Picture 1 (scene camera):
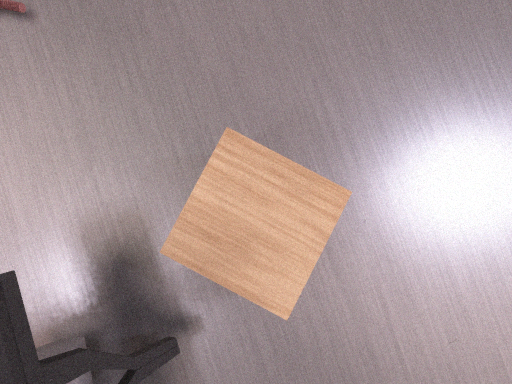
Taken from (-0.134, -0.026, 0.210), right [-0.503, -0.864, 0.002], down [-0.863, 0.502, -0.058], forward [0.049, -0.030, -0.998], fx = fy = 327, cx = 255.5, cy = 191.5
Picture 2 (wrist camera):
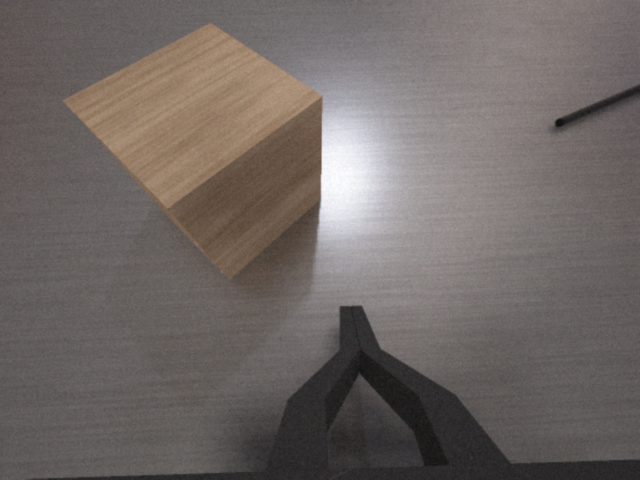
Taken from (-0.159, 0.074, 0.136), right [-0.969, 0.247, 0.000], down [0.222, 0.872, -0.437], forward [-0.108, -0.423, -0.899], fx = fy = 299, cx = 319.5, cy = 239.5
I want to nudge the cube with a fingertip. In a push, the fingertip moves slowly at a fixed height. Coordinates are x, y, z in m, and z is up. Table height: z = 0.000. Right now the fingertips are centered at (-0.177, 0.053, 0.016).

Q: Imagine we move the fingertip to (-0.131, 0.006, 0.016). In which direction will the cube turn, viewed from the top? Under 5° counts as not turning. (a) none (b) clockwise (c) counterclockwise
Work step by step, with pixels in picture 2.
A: The push goes from (350, 316) to (222, 237).
In picture 2, it goes mostly left.
The center of mass is at (220, 160). Projected to the push's height, it's at (230, 181).
The push's line passes below the center of mass.
Pushing left, below the center of mass, turns it clockwise.
Answer: b
